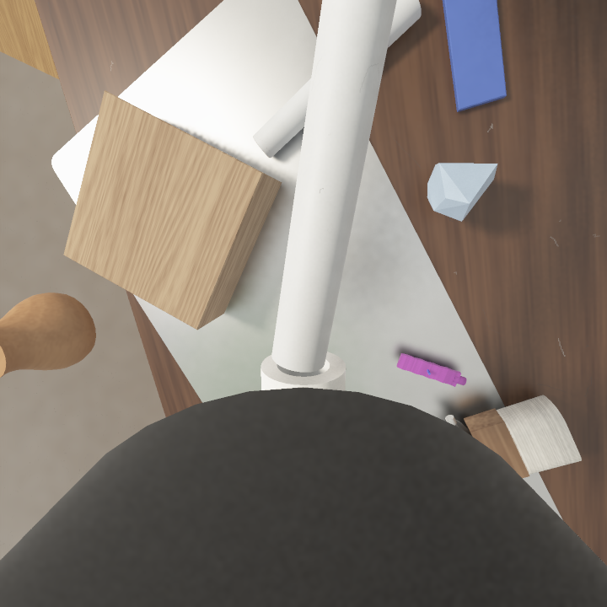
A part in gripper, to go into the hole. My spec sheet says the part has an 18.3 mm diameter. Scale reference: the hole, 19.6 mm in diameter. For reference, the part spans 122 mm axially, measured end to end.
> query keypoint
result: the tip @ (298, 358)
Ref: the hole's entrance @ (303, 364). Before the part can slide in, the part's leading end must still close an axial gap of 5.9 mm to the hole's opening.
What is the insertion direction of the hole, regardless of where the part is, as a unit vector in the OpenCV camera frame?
[0.00, 0.97, 0.24]

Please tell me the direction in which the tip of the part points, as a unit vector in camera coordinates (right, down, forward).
[-0.16, 0.94, 0.29]

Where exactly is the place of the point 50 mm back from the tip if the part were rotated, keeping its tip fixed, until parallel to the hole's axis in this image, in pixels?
(298, 205)

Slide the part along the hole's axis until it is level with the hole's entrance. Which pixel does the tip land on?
(298, 374)

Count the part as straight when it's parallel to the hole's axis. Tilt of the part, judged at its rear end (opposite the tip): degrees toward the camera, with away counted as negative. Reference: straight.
3°

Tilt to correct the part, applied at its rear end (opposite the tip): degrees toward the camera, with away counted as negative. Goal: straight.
-3°

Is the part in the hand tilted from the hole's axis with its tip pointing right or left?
Left

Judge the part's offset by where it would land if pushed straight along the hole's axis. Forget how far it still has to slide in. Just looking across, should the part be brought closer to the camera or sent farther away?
farther away
